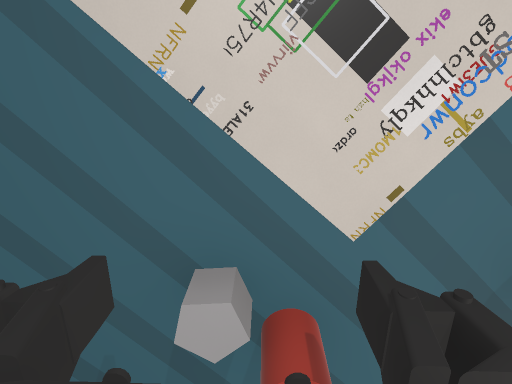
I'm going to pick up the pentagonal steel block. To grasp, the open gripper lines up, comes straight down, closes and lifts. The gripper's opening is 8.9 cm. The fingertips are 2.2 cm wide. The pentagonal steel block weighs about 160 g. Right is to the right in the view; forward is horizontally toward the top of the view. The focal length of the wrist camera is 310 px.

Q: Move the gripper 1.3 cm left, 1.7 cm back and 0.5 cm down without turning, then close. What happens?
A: The fingers miss it, and close on air.
